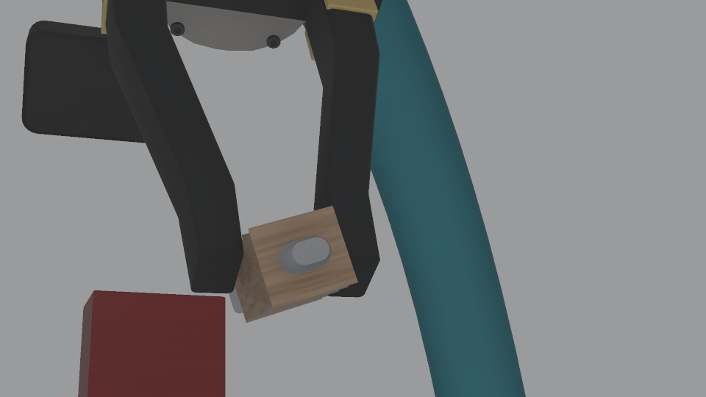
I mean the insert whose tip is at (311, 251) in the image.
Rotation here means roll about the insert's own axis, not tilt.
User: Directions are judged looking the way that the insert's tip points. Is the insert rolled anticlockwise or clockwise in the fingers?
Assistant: Clockwise
